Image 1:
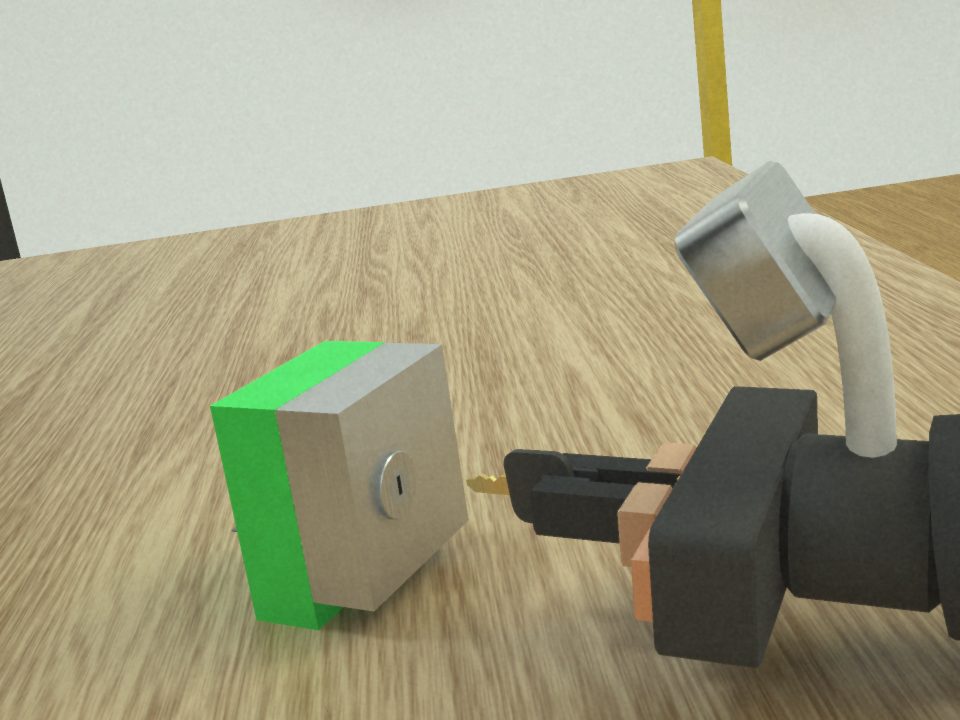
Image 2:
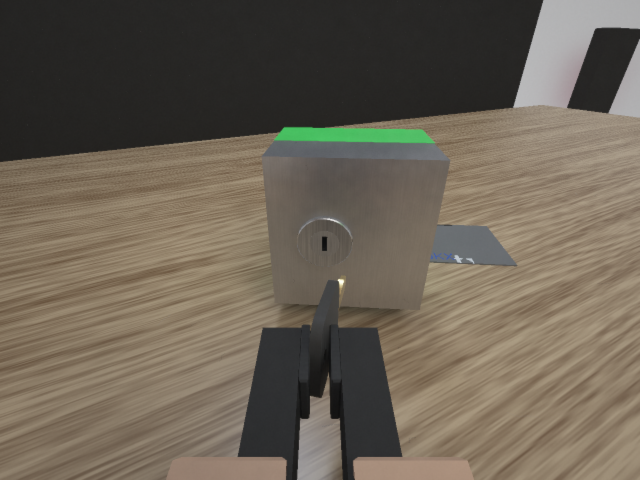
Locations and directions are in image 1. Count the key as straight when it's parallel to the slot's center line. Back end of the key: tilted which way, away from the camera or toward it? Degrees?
Toward the camera, 10°
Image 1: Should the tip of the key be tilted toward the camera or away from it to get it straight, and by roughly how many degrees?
Toward the camera, 10°
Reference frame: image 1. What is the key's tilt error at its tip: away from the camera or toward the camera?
The tip is off by 10° away from the camera.
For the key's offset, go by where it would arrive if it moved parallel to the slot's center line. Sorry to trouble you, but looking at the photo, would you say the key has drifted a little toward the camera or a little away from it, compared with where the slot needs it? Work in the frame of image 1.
away
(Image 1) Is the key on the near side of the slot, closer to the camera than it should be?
No
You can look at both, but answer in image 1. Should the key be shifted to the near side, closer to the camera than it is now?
Yes
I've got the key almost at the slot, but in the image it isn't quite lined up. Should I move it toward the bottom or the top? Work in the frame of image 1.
bottom
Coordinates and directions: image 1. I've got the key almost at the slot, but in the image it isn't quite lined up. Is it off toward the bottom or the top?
top
